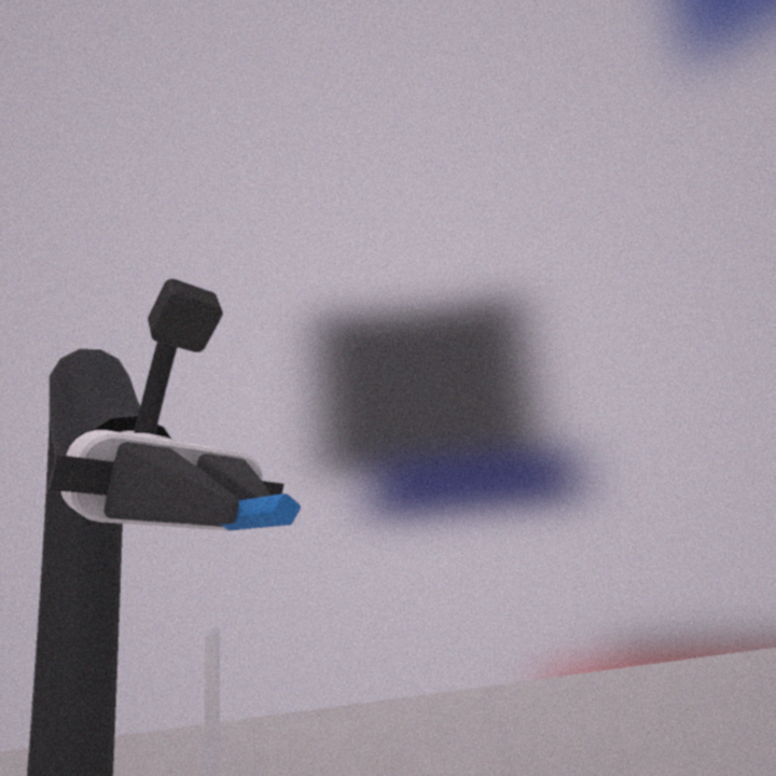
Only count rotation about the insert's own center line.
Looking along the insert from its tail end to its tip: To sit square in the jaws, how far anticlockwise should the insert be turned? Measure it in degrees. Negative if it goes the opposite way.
-29.9
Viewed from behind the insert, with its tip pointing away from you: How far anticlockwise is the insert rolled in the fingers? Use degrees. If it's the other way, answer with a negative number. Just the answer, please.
29.9
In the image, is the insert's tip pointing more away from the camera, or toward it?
toward
